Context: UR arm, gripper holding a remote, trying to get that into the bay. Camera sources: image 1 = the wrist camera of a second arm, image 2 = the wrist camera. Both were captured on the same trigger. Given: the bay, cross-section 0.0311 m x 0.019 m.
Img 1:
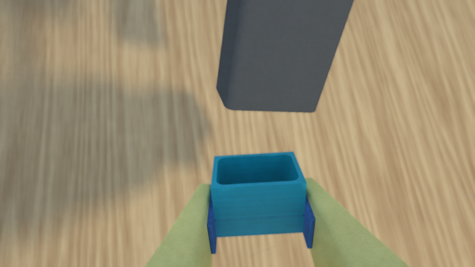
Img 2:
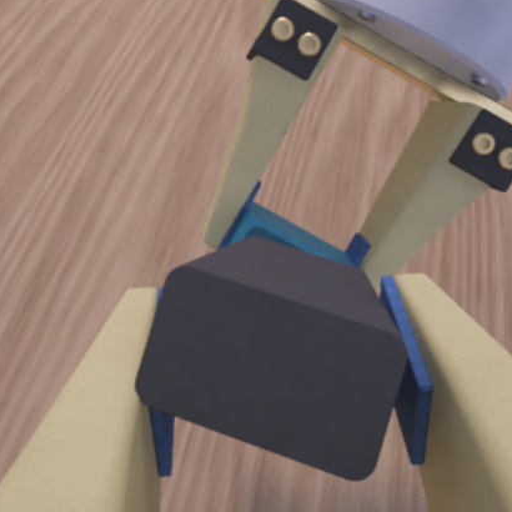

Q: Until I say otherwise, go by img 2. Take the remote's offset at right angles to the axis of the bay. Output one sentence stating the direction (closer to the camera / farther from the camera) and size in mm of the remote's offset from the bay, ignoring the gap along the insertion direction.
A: The remote is 6 mm closer to the camera.
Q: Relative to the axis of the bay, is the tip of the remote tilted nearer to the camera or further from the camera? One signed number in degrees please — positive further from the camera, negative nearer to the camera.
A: 12
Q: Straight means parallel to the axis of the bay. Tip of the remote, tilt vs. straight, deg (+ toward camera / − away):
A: -12°
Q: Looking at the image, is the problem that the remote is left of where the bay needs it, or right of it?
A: It's right of it.
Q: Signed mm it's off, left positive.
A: -2 mm
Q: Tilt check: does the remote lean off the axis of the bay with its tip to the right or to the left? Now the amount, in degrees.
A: right, 5°
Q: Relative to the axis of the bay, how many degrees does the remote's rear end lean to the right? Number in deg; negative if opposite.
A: -5
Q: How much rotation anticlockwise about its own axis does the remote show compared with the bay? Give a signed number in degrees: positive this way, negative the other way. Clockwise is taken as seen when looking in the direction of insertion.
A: 13
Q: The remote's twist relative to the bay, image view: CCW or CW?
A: CCW
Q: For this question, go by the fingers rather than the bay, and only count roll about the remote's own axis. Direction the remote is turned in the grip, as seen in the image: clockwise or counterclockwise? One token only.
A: clockwise
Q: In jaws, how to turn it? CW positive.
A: -20°
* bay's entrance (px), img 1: [256, 168]
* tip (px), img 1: [264, 99]
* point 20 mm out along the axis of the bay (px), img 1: [254, 122]
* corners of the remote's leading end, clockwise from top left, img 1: [214, 85], [294, 90], [318, 113], [225, 110]
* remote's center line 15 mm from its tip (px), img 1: [275, 53]
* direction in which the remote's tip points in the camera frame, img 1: [-0.16, 0.84, 0.51]
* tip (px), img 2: [296, 289]
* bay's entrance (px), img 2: [284, 278]
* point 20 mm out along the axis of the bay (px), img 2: [291, 301]
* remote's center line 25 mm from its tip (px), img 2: [291, 304]
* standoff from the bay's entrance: 31 mm
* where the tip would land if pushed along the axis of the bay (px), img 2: [285, 255]
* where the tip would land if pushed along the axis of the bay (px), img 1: [265, 176]
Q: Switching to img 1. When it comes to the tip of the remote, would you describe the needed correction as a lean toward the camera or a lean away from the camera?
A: Toward
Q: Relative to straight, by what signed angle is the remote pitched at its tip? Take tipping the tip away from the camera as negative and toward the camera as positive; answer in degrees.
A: -4°
